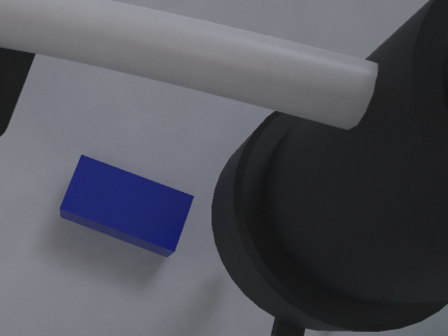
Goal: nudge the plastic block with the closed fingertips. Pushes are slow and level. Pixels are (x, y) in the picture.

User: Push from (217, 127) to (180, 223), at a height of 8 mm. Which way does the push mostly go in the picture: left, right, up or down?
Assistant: down

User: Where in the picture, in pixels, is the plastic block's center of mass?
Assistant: (125, 207)

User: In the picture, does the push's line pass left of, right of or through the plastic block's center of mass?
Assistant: Right of it

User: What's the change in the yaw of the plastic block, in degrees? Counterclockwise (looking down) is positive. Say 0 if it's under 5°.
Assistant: -26
